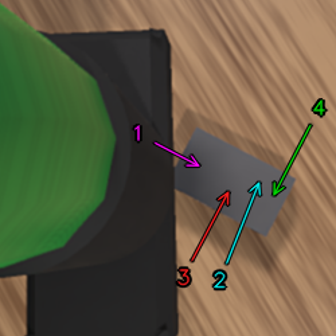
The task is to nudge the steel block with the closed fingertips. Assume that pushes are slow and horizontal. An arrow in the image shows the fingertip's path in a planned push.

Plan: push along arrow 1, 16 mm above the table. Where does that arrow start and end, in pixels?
From (154, 142) to (198, 165)

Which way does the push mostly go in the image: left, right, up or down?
right

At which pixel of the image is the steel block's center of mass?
(231, 183)

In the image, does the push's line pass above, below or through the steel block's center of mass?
Through it

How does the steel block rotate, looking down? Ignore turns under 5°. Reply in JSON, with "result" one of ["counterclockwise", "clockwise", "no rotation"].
{"result": "no rotation"}
